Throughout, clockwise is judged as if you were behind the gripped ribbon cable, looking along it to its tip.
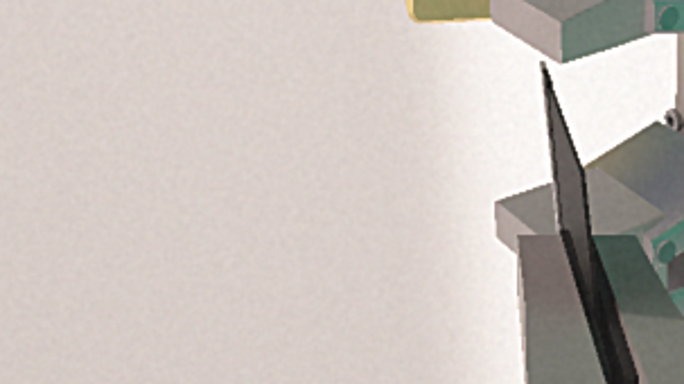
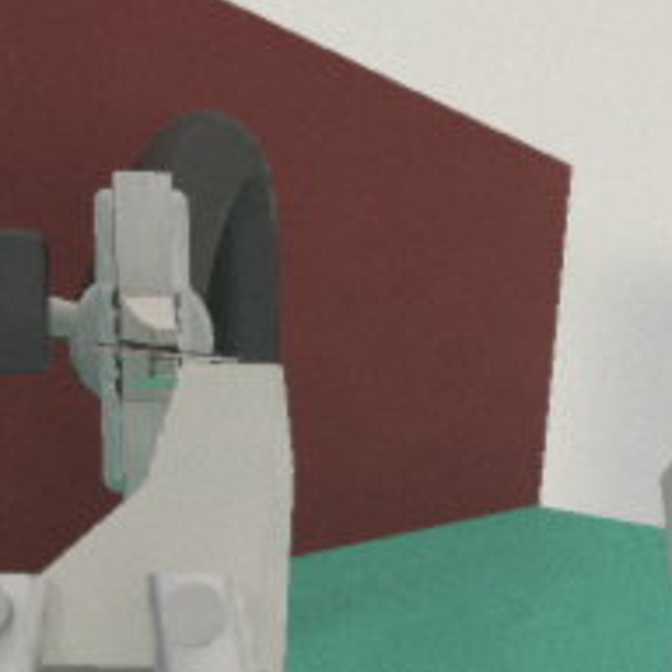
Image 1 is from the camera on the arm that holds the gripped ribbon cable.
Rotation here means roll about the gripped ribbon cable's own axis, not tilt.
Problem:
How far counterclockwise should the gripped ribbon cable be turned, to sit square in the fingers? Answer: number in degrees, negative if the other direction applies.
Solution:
-6
